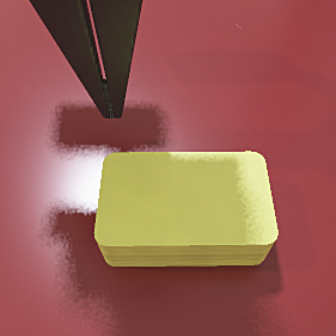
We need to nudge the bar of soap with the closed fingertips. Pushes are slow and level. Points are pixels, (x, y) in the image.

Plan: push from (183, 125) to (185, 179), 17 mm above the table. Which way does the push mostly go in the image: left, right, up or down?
down

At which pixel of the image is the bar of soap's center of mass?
(184, 208)

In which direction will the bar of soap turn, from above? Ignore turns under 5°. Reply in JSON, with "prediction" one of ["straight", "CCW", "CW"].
{"prediction": "straight"}
